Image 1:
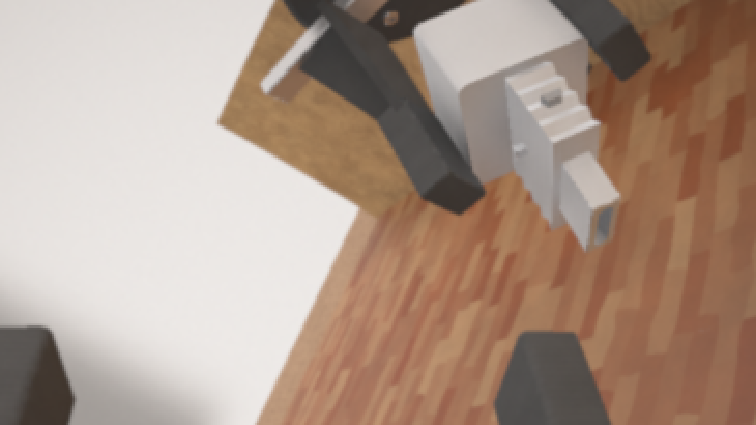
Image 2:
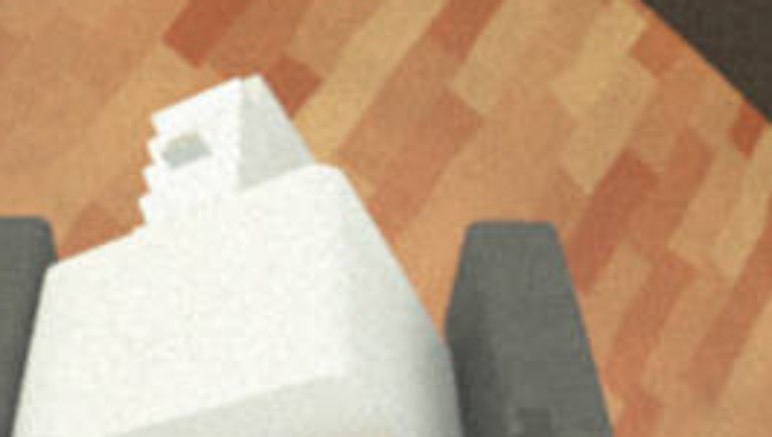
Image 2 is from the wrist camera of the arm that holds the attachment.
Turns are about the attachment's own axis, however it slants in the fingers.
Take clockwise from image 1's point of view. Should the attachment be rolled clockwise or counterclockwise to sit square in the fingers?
Counterclockwise
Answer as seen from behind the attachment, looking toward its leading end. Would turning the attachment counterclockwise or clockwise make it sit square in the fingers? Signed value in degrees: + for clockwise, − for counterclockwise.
28.4
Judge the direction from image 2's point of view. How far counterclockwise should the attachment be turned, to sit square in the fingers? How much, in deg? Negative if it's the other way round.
-28.4
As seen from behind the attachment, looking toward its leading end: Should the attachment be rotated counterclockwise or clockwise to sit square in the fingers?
Clockwise
